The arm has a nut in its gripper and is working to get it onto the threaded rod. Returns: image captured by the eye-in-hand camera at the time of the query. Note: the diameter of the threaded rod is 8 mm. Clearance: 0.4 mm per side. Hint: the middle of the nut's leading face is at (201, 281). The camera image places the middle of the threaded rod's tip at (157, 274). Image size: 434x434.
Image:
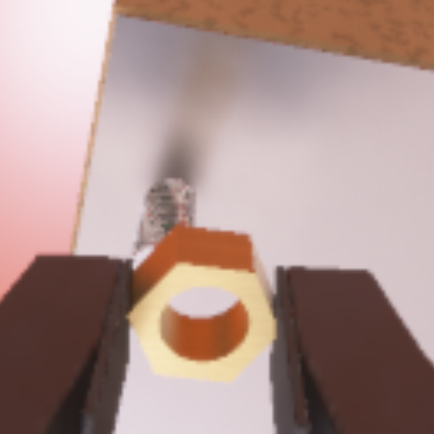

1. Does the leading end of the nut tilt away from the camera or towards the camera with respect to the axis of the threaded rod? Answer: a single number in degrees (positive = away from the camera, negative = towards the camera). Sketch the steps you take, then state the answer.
If it were straight, the nut would be seen about 21° from end-on
It's seen about 36° from end-on
Its rear end leans 36 - 21 = 15° away from the camera, so its leading end points towards the camera
Final answer: -15

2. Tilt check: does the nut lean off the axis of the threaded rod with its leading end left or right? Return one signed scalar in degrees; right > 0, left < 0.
-5

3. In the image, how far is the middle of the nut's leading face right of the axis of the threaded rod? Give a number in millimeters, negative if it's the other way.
+5.0

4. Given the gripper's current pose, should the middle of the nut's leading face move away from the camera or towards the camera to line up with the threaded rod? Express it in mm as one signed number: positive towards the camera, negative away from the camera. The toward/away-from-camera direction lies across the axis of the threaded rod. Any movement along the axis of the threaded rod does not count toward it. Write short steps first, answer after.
Leading end at (201, 281), threaded rod at (157, 274)
Gap along the axis ≈ 24.7 mm
Pushed straight on, it lands at (206, 208)
Its miss has a component of 71.3 px towards the camera
Scale that way ≈ 7.89 px/mm
Offset = 71.3 / 7.89 = 9.0 mm
Final answer: -9.0

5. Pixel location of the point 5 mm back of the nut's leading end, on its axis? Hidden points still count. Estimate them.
(203, 312)

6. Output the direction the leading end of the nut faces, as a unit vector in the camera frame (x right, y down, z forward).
[-0.06, -0.34, 0.94]

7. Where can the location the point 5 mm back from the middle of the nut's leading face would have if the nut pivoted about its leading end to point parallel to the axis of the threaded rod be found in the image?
(200, 300)

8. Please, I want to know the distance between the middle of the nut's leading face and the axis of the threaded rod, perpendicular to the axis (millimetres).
10.3 mm
